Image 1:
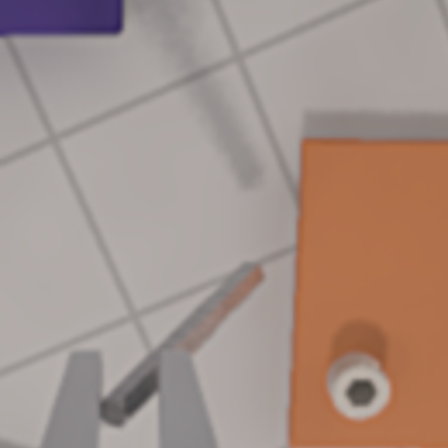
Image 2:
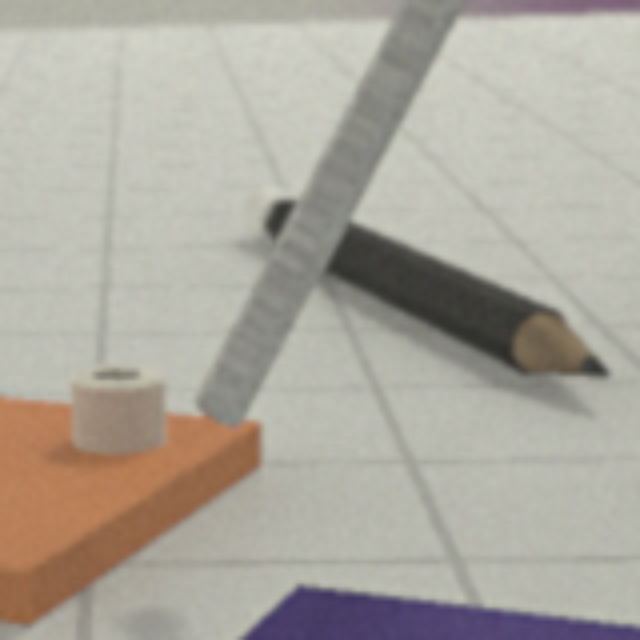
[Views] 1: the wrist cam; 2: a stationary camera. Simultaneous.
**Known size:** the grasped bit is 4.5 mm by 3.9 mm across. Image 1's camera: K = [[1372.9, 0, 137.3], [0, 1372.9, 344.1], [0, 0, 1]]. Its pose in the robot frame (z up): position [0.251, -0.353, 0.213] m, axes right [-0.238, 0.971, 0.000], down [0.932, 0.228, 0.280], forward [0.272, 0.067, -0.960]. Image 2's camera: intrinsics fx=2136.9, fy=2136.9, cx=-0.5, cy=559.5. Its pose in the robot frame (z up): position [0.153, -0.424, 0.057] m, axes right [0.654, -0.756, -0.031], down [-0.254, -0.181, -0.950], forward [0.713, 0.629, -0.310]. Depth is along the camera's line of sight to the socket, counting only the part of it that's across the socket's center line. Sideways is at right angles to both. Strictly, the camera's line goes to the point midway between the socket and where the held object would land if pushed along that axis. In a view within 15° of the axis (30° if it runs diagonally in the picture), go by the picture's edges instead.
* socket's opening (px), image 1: (361, 392)
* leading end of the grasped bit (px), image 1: (252, 273)
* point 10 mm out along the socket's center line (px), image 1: (371, 413)
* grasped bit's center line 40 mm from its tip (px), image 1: (138, 388)
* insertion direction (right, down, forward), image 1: [0.00, -0.28, 0.96]
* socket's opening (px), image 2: (118, 374)
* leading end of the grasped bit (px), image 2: (215, 415)
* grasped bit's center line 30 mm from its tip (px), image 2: (392, 80)
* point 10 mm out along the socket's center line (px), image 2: (116, 268)
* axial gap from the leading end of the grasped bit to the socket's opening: 2 mm
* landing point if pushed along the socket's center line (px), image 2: (215, 442)
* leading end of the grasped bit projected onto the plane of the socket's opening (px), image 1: (251, 270)
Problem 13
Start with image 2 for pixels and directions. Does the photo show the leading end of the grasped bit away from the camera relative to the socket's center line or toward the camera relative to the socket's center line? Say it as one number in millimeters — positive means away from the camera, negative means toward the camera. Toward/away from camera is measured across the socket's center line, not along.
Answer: -25
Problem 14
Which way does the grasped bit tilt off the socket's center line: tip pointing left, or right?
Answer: left
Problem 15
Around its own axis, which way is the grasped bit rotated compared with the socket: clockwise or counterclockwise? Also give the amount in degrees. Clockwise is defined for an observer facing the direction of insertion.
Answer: Can't tell exactly from this view: probably between 21° clockwise and 9° counterclockwise. I'd look again from closer, or from another side.
